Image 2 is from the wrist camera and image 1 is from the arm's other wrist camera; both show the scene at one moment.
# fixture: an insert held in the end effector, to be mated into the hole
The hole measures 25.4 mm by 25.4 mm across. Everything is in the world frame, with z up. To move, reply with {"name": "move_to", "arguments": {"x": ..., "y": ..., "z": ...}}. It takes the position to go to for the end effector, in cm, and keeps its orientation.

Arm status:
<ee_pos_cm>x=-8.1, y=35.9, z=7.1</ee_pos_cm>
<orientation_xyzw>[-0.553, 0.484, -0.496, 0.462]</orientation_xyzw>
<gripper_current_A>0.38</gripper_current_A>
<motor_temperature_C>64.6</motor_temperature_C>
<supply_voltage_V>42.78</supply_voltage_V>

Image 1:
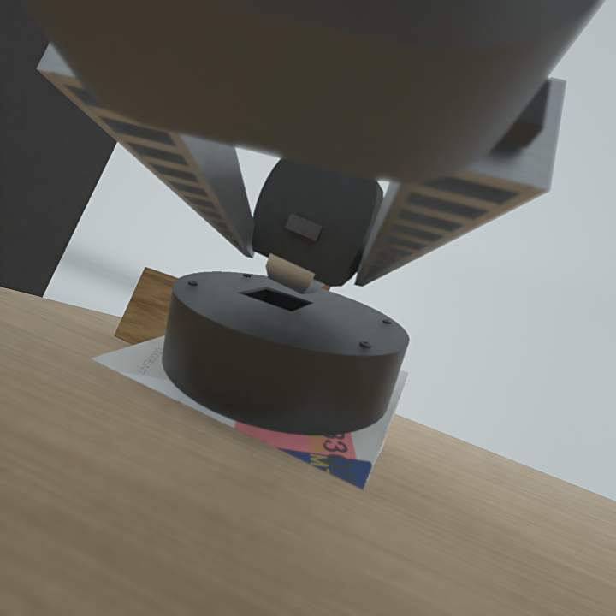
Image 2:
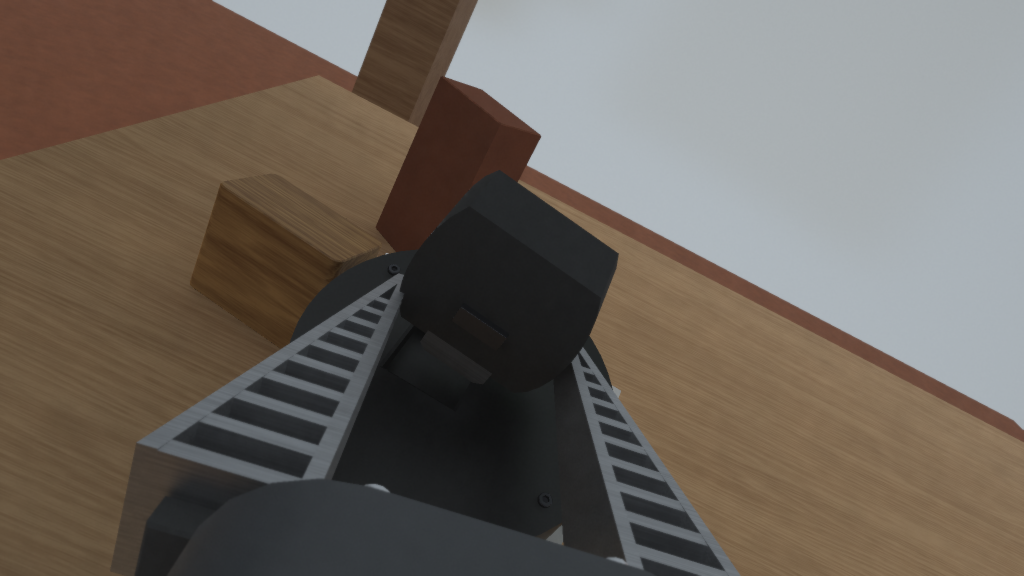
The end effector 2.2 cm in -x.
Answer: {"name": "move_to", "arguments": {"x": -10.3, "y": 35.9, "z": 7.1}}
